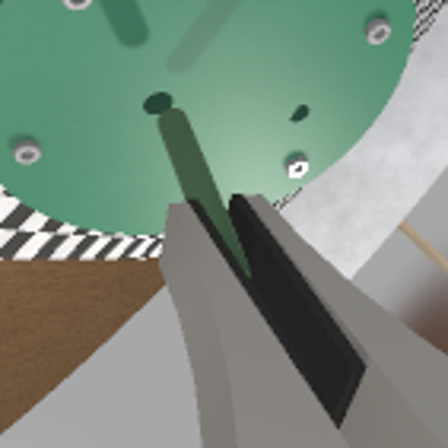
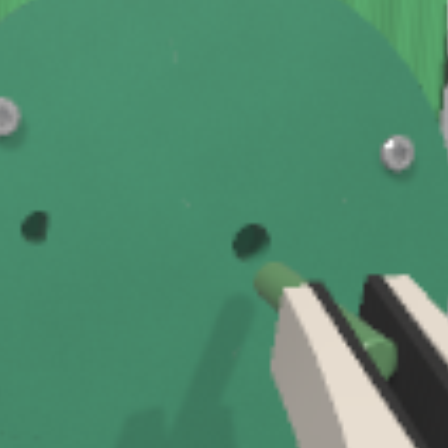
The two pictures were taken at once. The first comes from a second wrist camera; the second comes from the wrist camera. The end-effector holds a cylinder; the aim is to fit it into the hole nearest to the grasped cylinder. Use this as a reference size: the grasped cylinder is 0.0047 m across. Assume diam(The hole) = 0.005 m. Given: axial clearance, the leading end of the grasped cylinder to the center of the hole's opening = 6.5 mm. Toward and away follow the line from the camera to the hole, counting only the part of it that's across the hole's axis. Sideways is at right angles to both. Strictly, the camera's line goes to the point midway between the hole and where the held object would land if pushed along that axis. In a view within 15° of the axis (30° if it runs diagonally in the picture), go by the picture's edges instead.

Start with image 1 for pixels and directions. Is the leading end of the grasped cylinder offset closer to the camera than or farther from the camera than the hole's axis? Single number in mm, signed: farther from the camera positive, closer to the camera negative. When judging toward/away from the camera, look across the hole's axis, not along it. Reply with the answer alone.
-3
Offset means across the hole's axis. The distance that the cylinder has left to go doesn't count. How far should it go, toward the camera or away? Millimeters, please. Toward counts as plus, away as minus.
-3 mm
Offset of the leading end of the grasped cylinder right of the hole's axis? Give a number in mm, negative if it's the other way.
1
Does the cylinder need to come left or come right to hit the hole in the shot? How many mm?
Left, 1 mm
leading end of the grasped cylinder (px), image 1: [170, 118]
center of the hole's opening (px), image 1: [158, 103]
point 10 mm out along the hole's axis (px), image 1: [172, 150]
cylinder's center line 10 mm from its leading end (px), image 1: [190, 166]
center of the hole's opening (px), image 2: [251, 243]
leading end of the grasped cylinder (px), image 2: [272, 280]
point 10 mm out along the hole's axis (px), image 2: [282, 258]
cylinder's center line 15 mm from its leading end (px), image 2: [318, 317]
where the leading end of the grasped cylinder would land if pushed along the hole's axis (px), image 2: [253, 269]
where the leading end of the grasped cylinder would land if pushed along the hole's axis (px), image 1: [161, 88]
